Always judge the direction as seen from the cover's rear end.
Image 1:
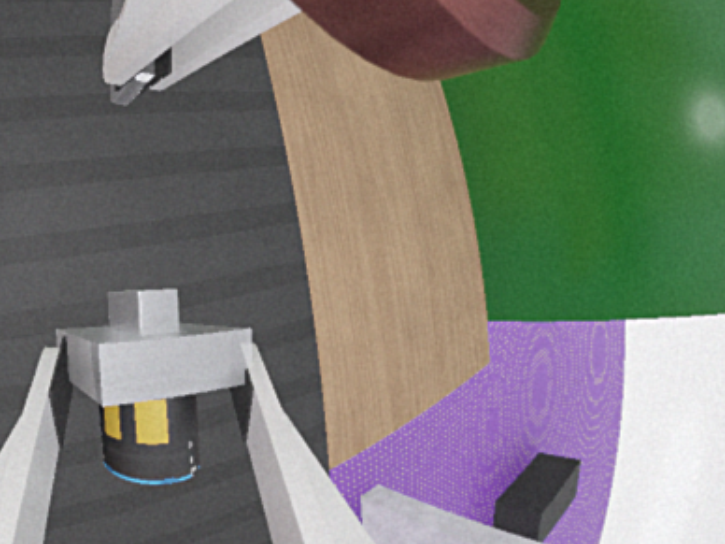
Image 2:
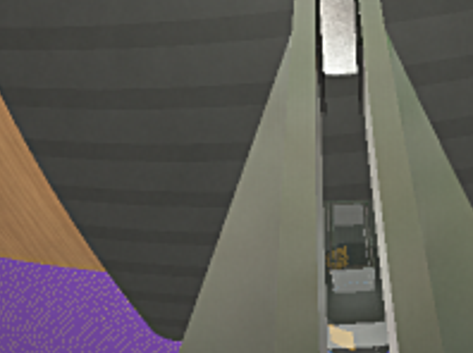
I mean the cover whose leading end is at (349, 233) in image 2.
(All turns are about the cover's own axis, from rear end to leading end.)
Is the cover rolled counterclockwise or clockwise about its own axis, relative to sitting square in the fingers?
Clockwise

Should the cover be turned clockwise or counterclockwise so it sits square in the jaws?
Counterclockwise
